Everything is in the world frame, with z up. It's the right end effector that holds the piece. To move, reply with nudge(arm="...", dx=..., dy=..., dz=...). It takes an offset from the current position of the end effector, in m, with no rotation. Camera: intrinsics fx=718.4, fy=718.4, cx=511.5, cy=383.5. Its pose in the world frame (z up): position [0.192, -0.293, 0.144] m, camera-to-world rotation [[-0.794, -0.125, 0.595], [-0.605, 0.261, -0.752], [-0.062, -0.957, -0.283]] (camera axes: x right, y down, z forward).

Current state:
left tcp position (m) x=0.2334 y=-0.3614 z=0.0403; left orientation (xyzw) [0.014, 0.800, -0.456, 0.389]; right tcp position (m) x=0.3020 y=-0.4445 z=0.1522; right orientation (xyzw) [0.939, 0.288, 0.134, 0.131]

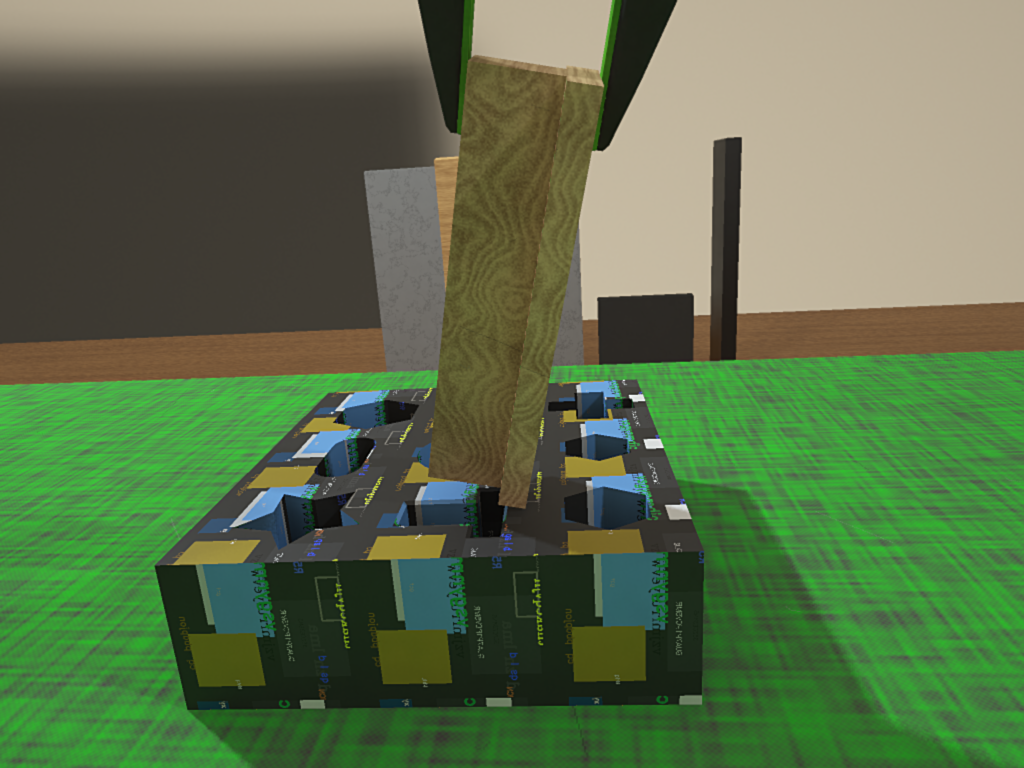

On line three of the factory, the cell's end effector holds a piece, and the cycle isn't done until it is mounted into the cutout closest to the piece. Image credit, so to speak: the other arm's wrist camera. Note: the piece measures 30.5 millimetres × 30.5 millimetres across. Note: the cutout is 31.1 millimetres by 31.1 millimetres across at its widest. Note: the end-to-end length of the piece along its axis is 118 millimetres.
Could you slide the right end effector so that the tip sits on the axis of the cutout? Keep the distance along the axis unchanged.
nudge(arm="right", dx=-0.0010, dy=0.0149, dz=0.0000)
